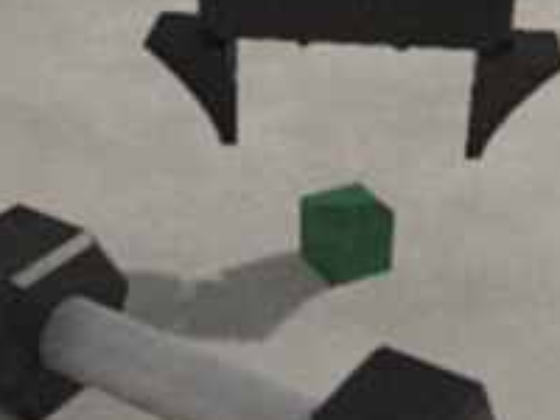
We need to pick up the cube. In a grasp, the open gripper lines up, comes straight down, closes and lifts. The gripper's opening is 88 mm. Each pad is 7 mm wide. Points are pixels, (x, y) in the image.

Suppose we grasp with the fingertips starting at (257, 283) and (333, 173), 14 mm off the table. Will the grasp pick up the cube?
No.
